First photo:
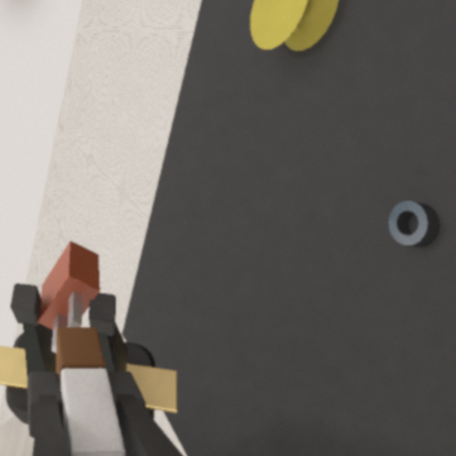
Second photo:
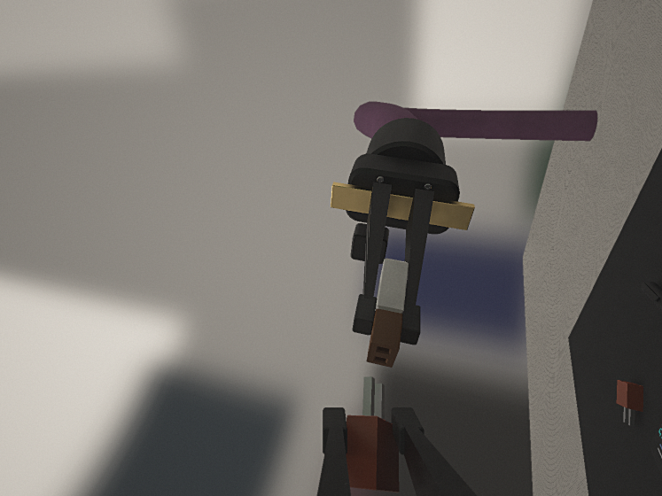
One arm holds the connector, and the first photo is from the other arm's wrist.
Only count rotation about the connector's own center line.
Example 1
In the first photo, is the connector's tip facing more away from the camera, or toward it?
toward
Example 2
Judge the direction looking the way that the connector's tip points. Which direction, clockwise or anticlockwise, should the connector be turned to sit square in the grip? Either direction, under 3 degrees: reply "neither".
clockwise
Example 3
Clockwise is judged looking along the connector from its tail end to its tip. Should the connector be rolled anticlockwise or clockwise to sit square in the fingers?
clockwise
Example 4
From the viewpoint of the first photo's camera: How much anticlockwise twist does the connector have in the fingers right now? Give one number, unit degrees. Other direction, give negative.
-28
